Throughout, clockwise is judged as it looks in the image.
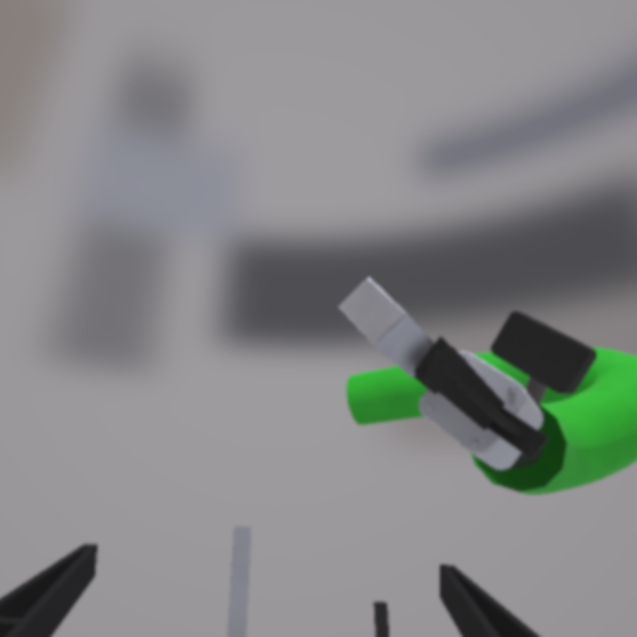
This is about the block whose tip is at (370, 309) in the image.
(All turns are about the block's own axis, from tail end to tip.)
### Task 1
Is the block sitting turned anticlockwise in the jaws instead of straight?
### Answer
no
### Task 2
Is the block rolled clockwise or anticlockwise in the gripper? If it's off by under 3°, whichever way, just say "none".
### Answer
clockwise
